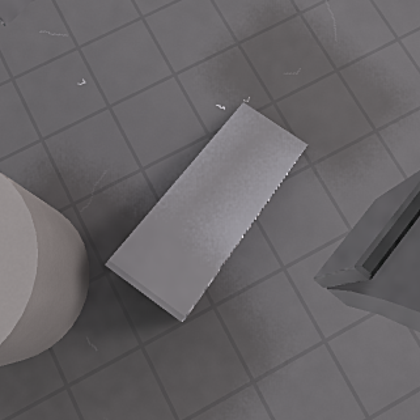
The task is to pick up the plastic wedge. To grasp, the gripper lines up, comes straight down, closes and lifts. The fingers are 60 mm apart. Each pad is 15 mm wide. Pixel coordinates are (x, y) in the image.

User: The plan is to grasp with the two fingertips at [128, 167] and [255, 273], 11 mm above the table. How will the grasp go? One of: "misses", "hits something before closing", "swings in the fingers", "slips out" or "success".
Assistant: success
